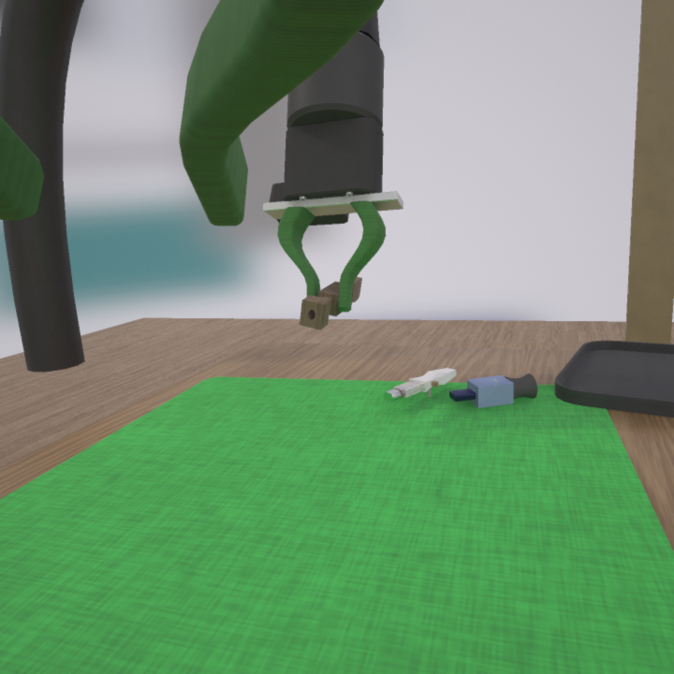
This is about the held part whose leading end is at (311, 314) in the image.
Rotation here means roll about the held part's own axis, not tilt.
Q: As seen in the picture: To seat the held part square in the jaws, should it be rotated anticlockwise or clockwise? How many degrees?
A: 13° anticlockwise
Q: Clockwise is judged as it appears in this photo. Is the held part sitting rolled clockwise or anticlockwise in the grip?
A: clockwise
